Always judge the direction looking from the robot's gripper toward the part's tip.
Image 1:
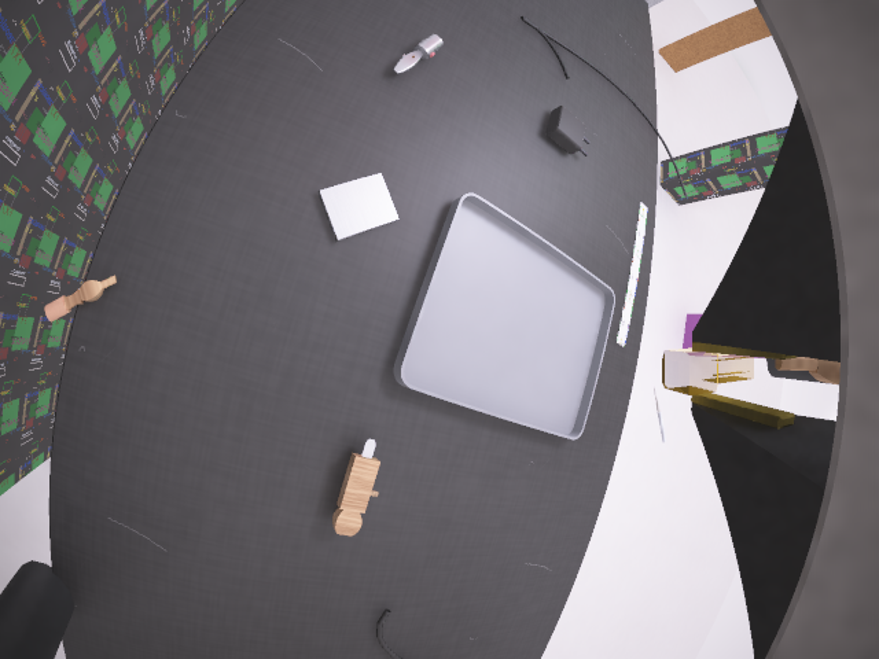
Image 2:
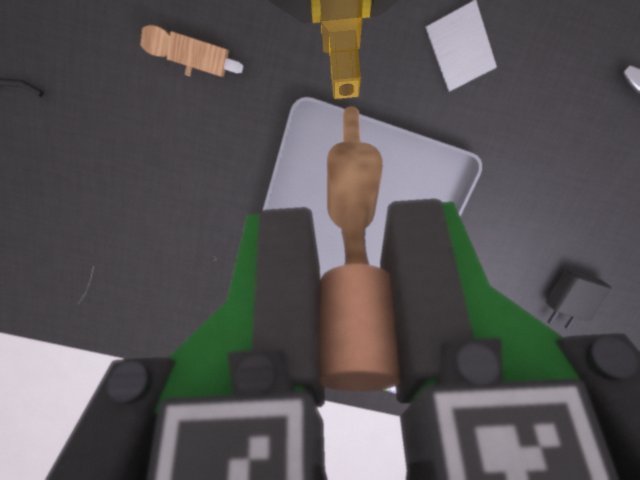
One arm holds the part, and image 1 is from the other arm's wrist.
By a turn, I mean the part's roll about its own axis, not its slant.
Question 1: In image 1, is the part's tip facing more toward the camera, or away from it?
toward
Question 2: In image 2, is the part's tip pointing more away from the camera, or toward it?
away
